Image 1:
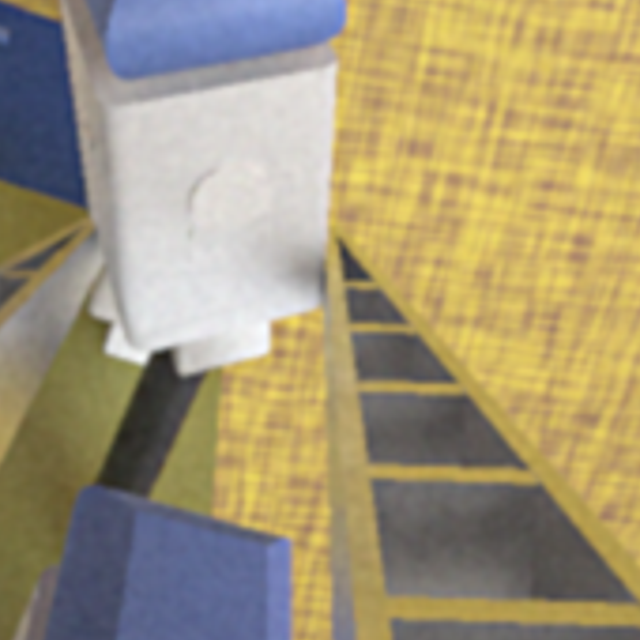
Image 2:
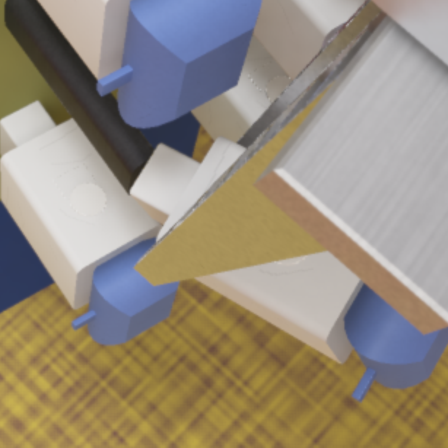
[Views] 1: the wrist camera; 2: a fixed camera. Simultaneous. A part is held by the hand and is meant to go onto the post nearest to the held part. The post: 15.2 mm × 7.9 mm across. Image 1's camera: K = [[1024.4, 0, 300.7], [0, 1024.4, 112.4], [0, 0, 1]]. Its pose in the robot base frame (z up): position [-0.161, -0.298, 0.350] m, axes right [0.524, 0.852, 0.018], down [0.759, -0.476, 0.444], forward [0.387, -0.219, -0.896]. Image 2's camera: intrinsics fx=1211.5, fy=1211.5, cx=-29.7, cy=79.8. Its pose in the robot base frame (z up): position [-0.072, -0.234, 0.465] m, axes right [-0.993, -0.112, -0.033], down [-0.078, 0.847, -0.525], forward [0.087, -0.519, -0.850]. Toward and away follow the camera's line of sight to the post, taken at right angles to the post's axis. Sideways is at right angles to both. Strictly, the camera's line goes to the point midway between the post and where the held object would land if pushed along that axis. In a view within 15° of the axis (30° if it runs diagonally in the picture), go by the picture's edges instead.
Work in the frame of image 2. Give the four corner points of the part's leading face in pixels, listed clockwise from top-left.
x=159, y=141, x=182, y=170, x=152, y=219, x=127, y=192
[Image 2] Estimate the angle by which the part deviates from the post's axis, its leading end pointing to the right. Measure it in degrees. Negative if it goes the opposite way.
-23
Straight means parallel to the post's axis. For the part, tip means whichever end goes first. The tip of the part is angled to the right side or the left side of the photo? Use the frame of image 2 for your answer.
It is angled to the left side.
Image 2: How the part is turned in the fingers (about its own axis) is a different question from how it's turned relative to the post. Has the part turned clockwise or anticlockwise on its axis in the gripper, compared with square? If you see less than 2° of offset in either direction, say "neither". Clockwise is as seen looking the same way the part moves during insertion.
anticlockwise
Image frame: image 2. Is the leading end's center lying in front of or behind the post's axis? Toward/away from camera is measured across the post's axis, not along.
in front
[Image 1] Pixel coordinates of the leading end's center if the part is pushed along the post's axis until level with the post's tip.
x=196, y=330
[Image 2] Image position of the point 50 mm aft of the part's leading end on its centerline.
x=372, y=298
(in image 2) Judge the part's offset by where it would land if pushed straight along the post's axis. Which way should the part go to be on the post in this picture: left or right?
left
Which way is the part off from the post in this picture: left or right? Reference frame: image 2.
right
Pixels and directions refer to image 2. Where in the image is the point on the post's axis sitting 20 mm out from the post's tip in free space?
x=198, y=249
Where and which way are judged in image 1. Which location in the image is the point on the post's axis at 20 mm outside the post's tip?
x=247, y=204
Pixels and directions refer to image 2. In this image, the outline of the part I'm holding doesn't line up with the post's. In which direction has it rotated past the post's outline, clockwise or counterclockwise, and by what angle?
Counterclockwise, 21°.
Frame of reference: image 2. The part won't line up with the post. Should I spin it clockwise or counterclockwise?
Spin it 21° clockwise.
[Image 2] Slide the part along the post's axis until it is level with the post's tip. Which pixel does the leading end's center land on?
x=146, y=167
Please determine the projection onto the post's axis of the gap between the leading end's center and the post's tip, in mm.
4 mm
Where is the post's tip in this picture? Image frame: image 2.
x=144, y=176
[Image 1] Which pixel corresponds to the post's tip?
x=199, y=313
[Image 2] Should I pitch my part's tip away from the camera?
No.
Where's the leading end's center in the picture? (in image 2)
x=156, y=181
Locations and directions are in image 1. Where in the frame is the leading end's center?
x=205, y=311
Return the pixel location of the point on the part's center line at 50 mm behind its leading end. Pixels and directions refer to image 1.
x=190, y=9
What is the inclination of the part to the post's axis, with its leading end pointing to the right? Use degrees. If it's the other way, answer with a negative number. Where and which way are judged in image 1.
18
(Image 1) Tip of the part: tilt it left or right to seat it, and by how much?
Left by 18°
